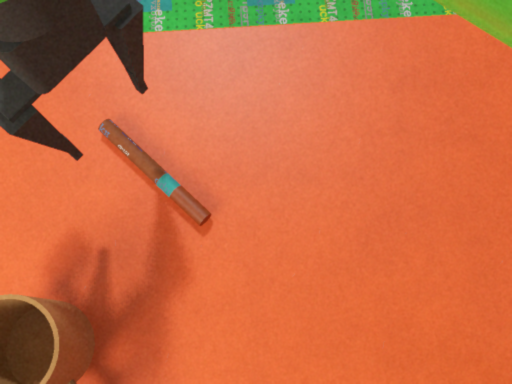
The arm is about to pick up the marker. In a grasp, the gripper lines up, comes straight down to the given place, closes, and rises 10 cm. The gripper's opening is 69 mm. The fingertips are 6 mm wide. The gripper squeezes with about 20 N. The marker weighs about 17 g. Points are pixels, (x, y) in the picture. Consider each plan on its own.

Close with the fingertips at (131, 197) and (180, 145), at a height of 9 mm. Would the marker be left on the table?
No

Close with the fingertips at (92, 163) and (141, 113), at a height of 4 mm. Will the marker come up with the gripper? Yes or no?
Yes

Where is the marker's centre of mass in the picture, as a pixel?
(154, 171)

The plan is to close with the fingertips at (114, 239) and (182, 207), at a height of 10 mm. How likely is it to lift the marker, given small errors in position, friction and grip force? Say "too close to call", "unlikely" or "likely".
unlikely

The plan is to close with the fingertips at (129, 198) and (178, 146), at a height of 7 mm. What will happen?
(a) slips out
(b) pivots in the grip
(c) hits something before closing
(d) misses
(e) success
e

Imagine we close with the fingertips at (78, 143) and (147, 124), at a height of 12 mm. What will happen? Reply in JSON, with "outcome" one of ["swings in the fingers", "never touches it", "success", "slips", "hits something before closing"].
{"outcome": "slips"}
